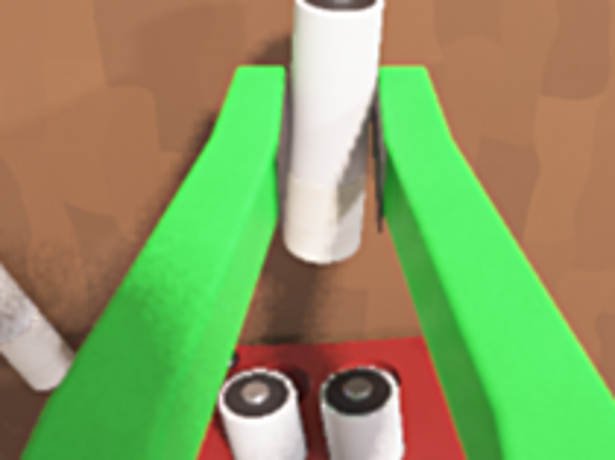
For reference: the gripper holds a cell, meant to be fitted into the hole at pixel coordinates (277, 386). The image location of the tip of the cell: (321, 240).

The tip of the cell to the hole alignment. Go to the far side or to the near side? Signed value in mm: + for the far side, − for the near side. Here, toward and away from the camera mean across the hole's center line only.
5
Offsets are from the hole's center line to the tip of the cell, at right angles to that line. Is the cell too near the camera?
Yes
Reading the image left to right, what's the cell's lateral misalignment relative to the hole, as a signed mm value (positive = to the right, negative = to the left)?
+14 mm
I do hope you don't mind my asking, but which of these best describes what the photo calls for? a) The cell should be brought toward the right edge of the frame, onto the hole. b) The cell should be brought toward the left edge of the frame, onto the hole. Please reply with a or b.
b
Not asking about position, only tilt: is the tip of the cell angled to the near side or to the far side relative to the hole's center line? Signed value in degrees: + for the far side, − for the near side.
2
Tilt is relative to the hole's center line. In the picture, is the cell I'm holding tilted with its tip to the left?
Yes
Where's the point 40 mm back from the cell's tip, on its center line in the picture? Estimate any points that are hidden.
(335, 52)
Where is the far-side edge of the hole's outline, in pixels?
(274, 363)
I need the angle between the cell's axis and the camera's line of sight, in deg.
52°
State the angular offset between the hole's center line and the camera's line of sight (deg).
45°
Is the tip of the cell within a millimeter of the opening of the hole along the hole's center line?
no
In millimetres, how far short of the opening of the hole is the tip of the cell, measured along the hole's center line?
43 mm
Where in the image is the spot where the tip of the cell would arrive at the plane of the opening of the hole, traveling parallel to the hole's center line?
(344, 390)
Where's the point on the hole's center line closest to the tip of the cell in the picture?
(246, 237)
